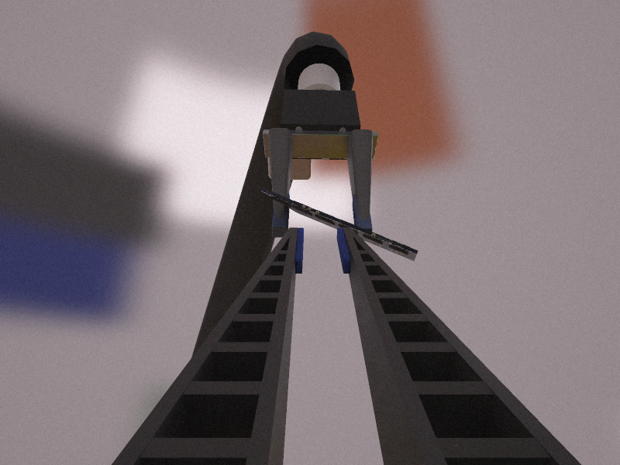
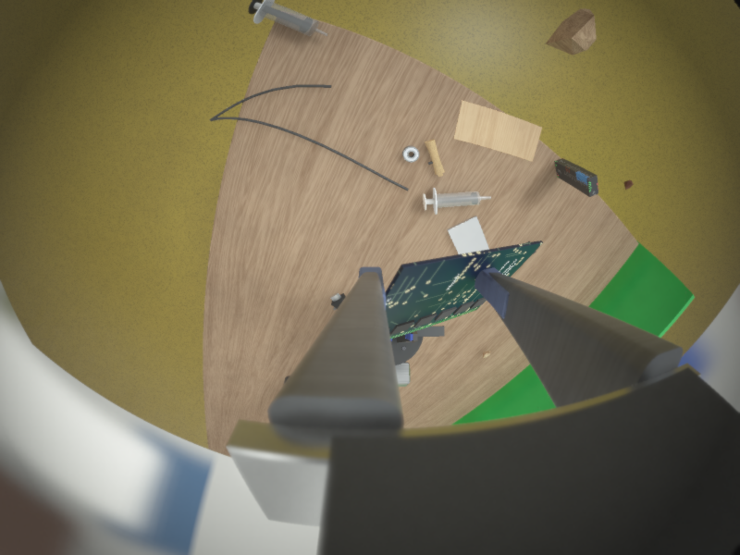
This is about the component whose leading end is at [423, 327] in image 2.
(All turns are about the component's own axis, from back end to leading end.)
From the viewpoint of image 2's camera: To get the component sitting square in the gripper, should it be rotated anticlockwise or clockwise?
Clockwise
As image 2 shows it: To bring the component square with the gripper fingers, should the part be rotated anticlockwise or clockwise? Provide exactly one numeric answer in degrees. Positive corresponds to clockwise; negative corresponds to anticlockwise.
23
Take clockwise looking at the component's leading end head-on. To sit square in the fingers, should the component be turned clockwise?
No
